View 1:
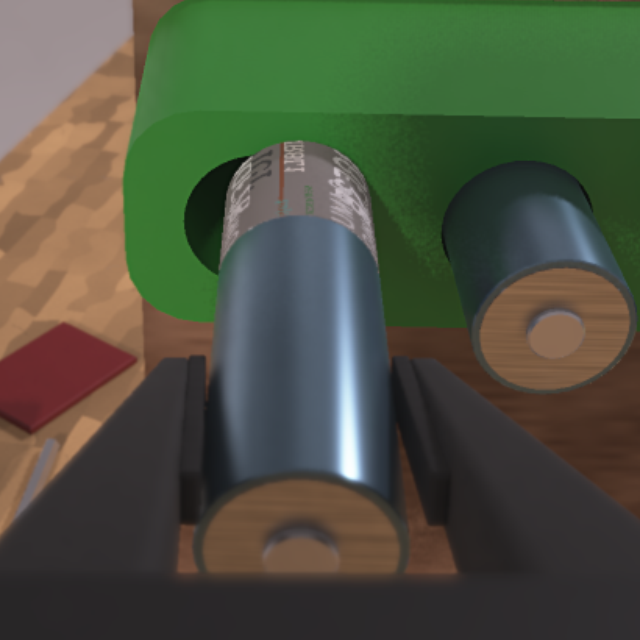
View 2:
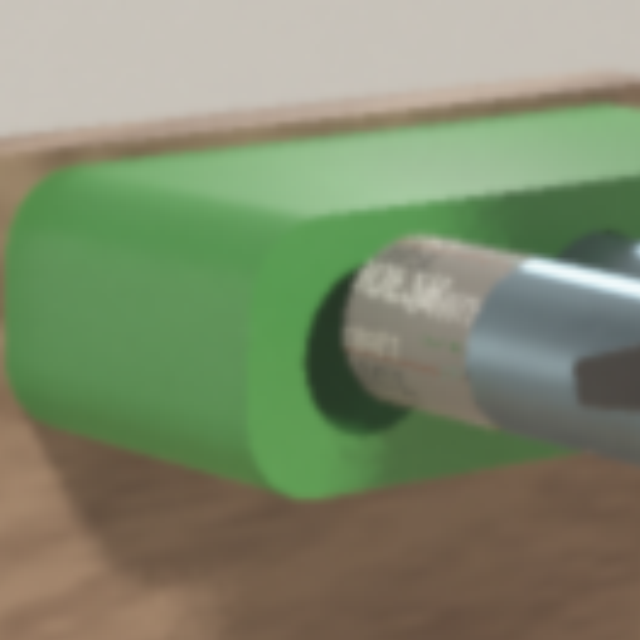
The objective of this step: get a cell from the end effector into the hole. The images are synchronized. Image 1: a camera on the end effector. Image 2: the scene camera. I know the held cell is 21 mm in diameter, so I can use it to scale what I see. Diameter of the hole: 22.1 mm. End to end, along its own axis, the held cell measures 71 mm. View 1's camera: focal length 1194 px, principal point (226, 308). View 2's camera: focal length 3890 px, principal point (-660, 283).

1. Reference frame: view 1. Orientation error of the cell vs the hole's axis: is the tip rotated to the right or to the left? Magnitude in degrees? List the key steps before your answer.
Tip at (297, 205)
50 mm back along its center line: (299, 422)
If it were straight, that would be at (310, 422)
The difference has a component of 10.8 px to the left
At about 9.09 px/mm, that's 10.8 / 9.09 = 1.2 mm
Its rear end leans asin(1.2 / 50) = 1° that way, so its tip points to the right
Answer: Right, 1°

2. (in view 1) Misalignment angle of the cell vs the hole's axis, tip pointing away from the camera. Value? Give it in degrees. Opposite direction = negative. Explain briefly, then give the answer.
Tip at (297, 205)
50 mm back along its center line: (299, 422)
If it were straight, that would be at (310, 422)
The difference has a component of 0.1 px nearer to the camera
At about 7.09 px/mm, that's 0.1 / 7.09 = 0.0 mm
Its rear end leans asin(0.0 / 50) = 0° that way
Answer: 0

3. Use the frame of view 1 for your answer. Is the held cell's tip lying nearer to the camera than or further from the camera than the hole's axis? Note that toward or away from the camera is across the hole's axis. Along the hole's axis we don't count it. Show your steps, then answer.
View 1: tip at (297, 205), hole at (258, 223)
View 2: tip at (409, 318), hole at (372, 349)
Let g be the gap along the axis, d the offset away from view 1's camera, and s the offset to the right in view 1
s ≈ 5.8 mm
In view 1 it looks -2.5 mm out along the axis: 0.49 g + 0.87 d - 0.03 s = -2.5
In view 2 it looks 3.5 mm out along the axis: 0.69 g + 0.25 d + 0.68 s = 3.5
Solving: g = 0.4 mm, d = -2.9 mm
Answer: Nearer
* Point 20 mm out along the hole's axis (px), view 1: (258, 296)
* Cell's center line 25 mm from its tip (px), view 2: (552, 352)
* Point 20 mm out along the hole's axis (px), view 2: (487, 376)
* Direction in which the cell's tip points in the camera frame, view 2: [-0.44, -0.15, 0.88]
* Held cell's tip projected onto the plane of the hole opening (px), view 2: (406, 318)
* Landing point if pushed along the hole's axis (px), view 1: (297, 204)
